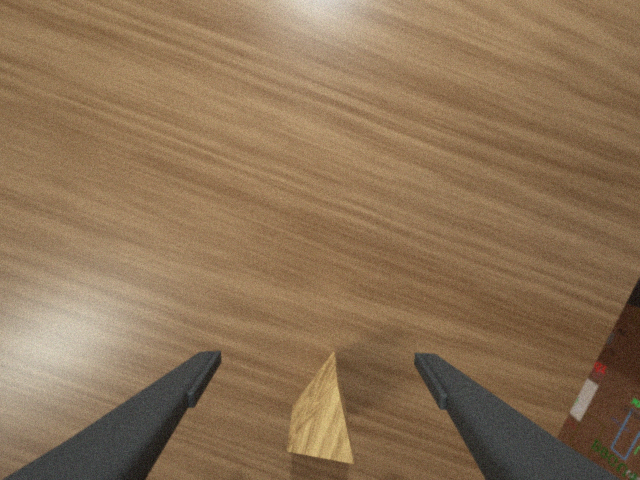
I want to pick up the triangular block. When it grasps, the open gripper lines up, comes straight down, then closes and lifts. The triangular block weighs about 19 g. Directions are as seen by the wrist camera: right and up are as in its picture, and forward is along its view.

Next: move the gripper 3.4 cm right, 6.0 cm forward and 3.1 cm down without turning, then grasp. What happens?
A finger catches its edge, and pushes it aside.

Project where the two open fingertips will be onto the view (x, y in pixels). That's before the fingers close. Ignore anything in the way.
[312, 371] and [441, 372]

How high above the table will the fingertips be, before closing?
2.1 cm

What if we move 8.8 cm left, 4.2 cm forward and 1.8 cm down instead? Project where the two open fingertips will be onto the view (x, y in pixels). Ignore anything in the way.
[79, 360] and [223, 361]

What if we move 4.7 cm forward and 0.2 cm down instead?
[248, 326] and [387, 328]

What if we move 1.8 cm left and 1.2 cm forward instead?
[189, 345] and [364, 347]

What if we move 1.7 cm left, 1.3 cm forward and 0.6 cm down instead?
[191, 358] and [365, 360]
